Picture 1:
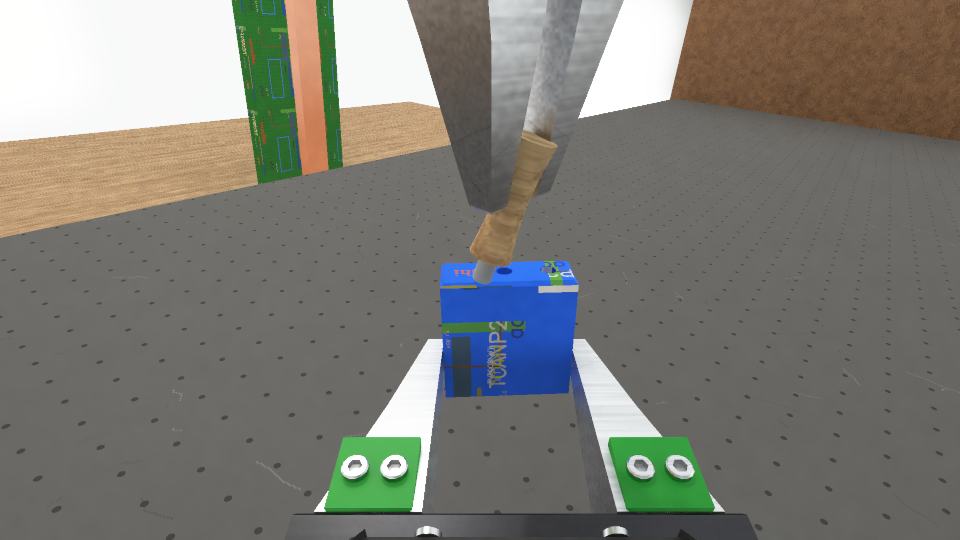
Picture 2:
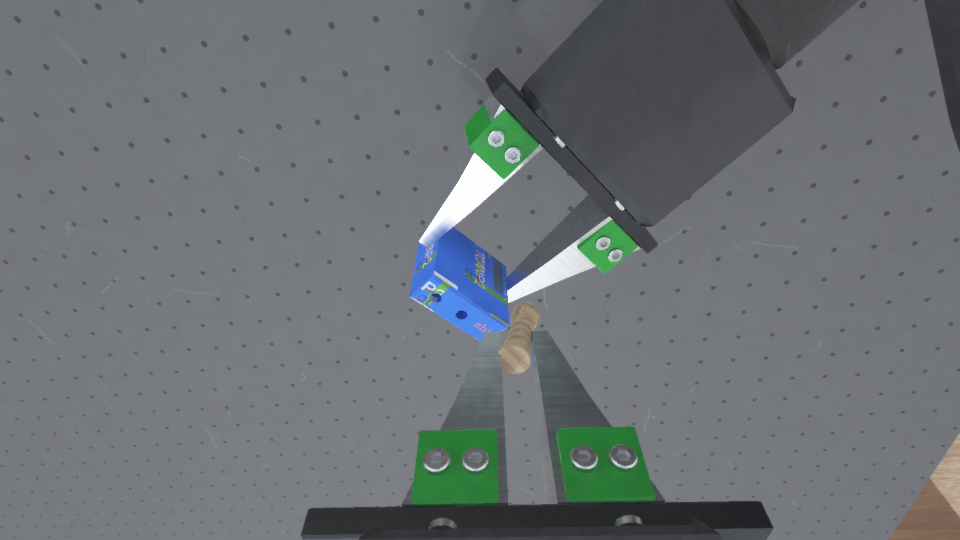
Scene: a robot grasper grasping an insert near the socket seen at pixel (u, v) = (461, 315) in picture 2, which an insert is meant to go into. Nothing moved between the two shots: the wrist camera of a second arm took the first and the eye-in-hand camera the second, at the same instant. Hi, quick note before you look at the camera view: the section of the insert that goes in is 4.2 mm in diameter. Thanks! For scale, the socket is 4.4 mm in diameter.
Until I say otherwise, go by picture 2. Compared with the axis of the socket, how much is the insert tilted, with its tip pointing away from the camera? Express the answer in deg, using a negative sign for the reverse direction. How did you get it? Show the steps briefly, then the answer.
Tip at (528, 306)
30 mm back along its center line: (514, 355)
If it were straight, that would be at (535, 376)
The difference has a component of 17.5 px nearer to the camera
At about 2.32 px/mm, that's 17.5 / 2.32 = 7.5 mm
Its tail end leans asin(7.5 / 30) = 14° that way, so its tip points further from the camera
Answer: 14

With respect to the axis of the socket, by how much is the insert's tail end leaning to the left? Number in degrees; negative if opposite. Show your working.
Tip at (528, 306)
30 mm back along its center line: (514, 355)
If it were straight, that would be at (535, 376)
The difference has a component of 21.2 px to the left
At about 3.5 px/mm, that's 21.2 / 3.5 = 6.1 mm
Its tail end leans asin(6.1 / 30) = 12° that way, so its tip points to the right
Answer: 12

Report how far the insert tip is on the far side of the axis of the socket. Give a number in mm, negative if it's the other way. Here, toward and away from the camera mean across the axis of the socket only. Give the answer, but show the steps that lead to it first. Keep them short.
Picture 2: tip at (528, 306), socket at (461, 315)
Picture 1: tip at (481, 279), socket at (504, 270)
Let g be the gap along the axis, d the offset away from picture 2's camera, and s the offset to the right in picture 2
s ≈ 23.7 mm
In picture 2 it looks -3.8 mm out along the axis: 0.69 g + 0.72 d - 0.07 s = -3.8
In picture 1 it looks -5.0 mm across the axis (right is positive): -0.76 d - 0.65 s = -5.0
Solving: g = 11.2 mm, d = -13.7 mm
Answer: -13.7

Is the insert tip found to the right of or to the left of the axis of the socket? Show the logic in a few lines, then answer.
Tip at (528, 306), socket at (461, 315)
Gap along the axis ≈ 11.2 mm
Pushed straight in, it lands at (525, 285)
Its miss has a component of 64.9 px to the right
Scale that way ≈ 2.75 px/mm
Offset = 64.9 / 2.75 = 23.6 mm
Answer: Right
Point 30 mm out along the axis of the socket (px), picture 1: (505, 163)
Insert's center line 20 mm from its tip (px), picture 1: (512, 197)
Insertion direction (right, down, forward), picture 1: [0.01, 0.89, 0.46]
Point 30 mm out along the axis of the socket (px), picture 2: (458, 378)
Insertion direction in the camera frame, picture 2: [0.00, -0.63, 0.78]
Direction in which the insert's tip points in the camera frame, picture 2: [0.21, -0.41, 0.89]
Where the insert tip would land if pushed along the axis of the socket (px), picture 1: (481, 322)
